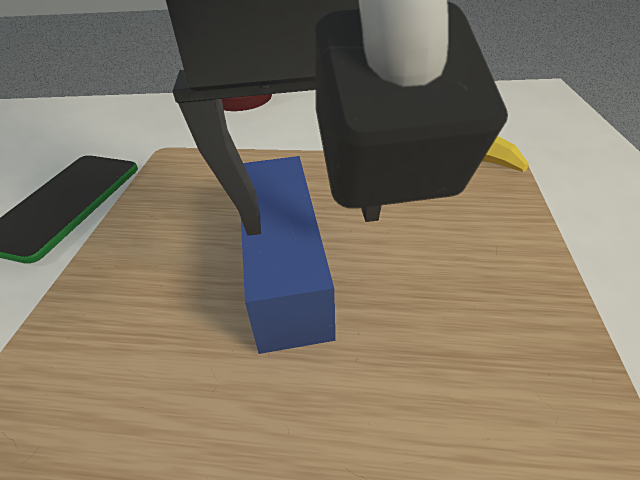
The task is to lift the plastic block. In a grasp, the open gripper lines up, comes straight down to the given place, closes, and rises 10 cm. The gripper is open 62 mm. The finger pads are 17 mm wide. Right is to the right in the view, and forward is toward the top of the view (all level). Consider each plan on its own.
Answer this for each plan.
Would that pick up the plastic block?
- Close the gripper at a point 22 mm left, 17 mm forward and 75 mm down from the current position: Yes
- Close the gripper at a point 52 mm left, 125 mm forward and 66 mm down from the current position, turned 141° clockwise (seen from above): No
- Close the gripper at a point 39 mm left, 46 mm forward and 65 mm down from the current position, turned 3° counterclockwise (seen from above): No
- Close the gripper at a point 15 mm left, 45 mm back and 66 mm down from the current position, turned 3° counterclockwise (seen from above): No
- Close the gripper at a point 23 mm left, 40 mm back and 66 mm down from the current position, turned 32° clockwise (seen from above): No
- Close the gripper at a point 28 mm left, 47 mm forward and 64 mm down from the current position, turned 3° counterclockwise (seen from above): Yes
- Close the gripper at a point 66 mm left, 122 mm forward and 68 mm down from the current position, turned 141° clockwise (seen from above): No
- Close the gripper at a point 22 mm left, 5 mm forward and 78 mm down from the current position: Yes
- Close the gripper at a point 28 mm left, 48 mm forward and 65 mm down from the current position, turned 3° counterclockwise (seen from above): Yes
